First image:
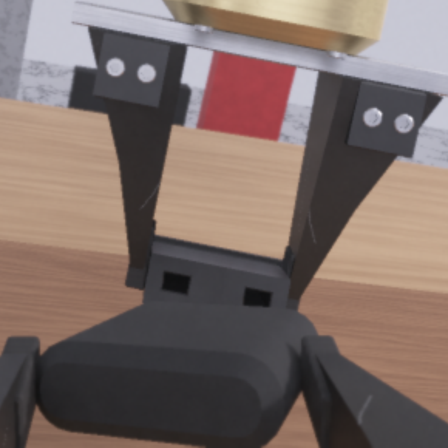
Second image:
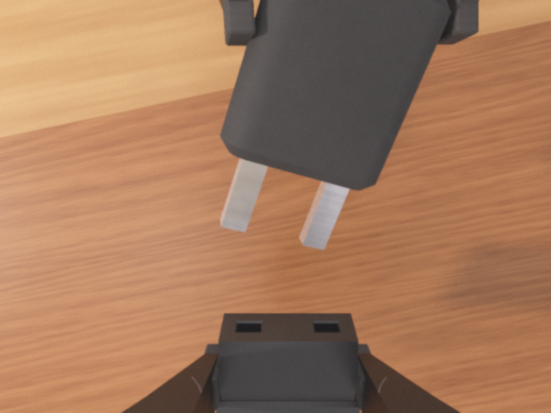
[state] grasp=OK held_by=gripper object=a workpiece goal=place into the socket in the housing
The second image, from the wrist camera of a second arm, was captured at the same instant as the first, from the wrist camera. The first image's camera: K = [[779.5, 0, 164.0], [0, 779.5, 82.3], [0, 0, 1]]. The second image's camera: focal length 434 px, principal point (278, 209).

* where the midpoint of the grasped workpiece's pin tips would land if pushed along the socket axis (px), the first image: (231, 294)
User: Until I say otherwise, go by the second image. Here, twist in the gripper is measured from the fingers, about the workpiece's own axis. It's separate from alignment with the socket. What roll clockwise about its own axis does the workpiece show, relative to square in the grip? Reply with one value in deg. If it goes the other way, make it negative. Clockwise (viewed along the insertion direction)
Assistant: 0
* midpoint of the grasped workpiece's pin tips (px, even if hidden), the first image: (242, 321)
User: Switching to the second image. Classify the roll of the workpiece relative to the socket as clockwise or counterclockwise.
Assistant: counterclockwise
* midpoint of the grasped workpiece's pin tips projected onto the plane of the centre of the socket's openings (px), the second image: (273, 326)
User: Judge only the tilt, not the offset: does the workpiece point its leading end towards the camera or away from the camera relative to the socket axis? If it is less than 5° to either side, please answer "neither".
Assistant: neither
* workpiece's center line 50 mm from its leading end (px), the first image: (177, 373)
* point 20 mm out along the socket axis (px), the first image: (222, 309)
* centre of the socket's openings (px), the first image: (216, 291)
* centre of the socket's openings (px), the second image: (287, 326)
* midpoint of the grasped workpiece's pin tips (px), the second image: (272, 236)
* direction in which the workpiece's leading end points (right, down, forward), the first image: [0.32, 0.11, 0.94]
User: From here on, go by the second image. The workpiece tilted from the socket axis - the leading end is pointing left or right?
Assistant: left
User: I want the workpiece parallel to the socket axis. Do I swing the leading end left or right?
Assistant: right
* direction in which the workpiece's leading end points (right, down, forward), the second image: [-0.32, 0.89, 0.33]
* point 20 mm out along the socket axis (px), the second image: (288, 263)
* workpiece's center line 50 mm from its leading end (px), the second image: (344, 42)
